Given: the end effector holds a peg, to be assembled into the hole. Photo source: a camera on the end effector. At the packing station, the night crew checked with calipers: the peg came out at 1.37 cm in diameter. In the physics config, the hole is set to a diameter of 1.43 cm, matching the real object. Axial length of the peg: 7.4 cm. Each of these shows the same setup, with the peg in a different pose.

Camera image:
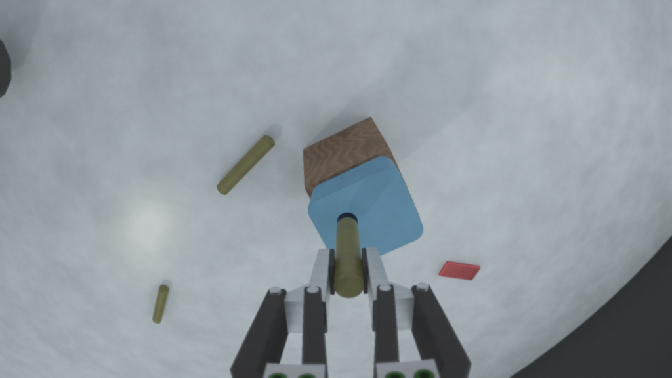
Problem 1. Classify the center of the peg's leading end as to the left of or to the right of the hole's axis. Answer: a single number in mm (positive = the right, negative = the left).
0.0
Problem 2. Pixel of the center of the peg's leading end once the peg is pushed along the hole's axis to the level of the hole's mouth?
(347, 222)
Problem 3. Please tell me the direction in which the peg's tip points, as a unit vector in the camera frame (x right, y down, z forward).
[0.02, -0.28, 0.96]
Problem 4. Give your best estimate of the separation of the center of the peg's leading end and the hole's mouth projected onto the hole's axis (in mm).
7.0 mm

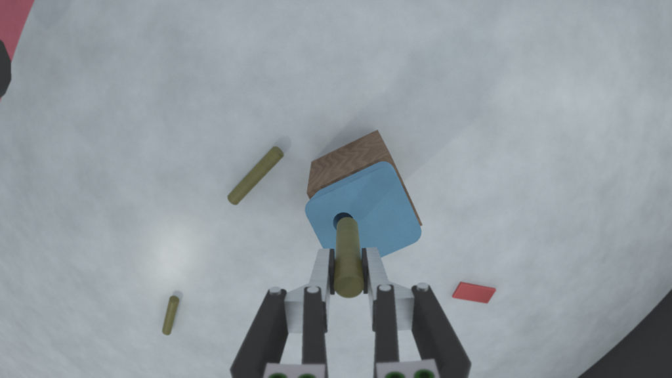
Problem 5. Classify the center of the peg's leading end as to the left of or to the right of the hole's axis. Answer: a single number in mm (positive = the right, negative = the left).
+3.0
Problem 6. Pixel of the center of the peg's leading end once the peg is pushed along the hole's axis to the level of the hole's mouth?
(348, 223)
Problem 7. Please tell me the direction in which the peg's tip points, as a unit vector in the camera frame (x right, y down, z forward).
[0.02, -0.28, 0.96]
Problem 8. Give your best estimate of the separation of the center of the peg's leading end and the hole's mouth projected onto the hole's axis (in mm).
7.0 mm

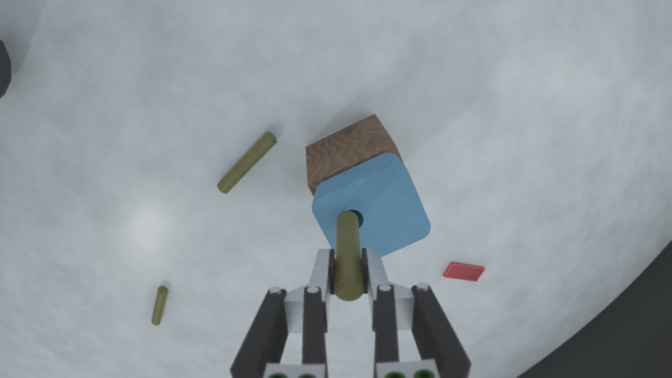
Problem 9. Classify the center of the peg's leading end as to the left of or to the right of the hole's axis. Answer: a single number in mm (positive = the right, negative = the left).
-3.2
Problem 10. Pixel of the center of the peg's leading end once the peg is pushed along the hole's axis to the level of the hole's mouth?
(347, 219)
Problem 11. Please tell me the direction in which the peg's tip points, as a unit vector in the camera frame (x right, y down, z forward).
[0.02, -0.37, 0.93]
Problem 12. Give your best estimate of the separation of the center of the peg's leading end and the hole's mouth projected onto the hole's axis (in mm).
0.7 mm

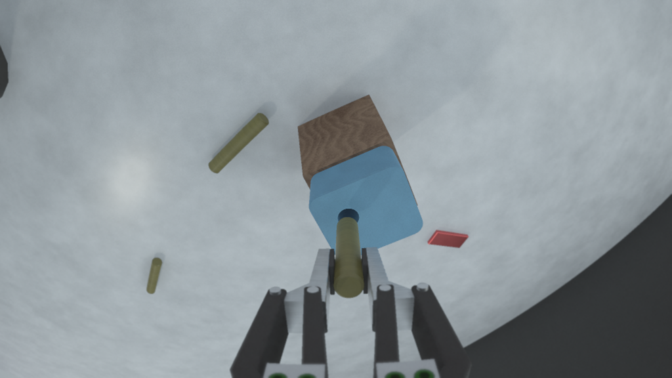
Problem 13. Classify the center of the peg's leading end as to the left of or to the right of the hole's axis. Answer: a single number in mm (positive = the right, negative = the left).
-1.3
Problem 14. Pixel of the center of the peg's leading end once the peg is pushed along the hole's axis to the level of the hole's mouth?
(346, 219)
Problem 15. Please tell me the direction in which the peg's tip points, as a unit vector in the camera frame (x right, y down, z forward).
[0.02, -0.28, 0.96]
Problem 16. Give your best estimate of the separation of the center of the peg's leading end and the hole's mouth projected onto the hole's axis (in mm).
8.2 mm

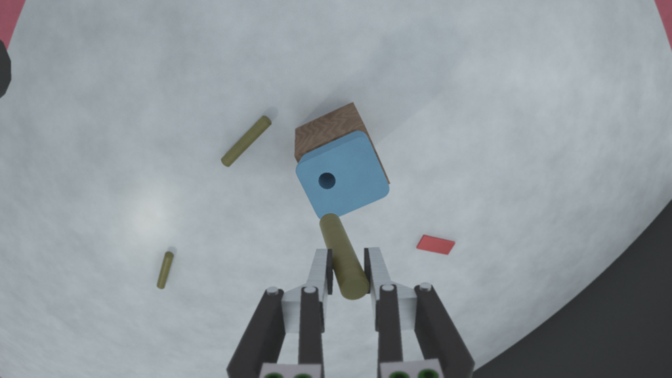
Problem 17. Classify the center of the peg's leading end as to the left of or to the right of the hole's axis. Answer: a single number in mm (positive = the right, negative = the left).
+5.9
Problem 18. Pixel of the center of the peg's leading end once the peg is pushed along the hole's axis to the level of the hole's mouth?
(332, 191)
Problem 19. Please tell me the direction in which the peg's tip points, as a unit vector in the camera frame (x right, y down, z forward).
[-0.18, -0.33, 0.93]
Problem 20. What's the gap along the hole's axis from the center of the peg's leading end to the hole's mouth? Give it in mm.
Hard to tell when looking along the axis: roughly 63 to 93 mm. A look from the side would help.

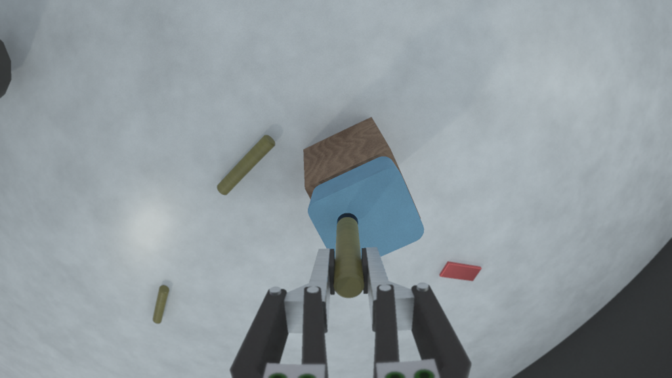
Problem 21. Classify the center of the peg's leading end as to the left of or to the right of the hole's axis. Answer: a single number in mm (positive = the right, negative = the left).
-0.1
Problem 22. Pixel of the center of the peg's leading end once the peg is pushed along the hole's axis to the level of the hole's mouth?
(347, 222)
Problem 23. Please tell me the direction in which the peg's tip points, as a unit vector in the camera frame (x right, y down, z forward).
[0.02, -0.28, 0.96]
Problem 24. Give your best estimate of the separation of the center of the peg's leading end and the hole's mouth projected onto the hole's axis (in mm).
5.9 mm

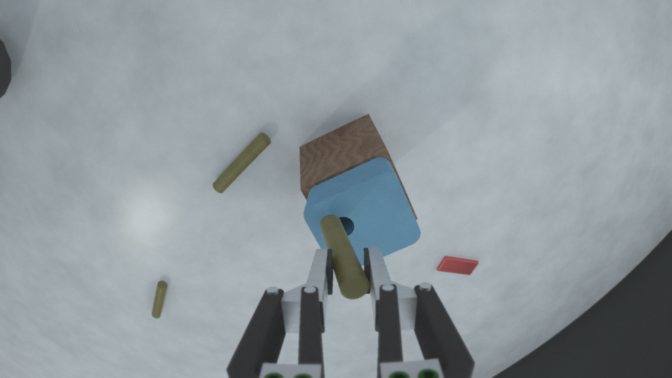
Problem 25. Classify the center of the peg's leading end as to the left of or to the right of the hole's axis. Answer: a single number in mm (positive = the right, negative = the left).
-8.6
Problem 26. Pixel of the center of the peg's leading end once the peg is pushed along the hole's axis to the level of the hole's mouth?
(330, 220)
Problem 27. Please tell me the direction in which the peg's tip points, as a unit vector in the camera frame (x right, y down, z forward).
[-0.17, -0.31, 0.93]
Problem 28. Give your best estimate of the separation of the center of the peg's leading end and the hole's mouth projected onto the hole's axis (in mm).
4.5 mm

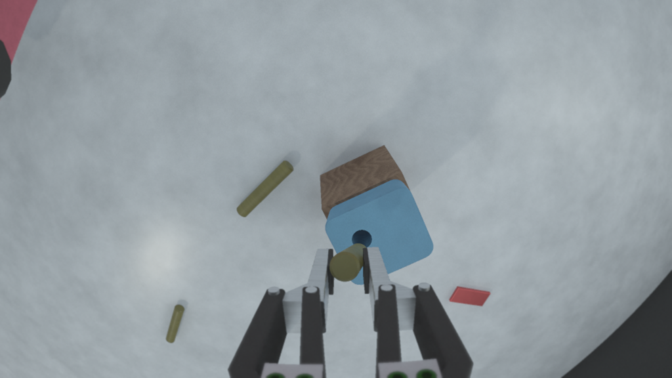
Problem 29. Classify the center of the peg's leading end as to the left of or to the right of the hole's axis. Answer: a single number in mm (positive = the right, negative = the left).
-2.7
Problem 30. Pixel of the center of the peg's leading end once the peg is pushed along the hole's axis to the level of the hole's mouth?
(358, 243)
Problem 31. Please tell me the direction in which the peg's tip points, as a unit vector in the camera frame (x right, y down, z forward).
[0.15, 0.10, 0.98]
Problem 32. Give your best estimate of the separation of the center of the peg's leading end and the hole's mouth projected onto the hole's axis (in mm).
20.3 mm
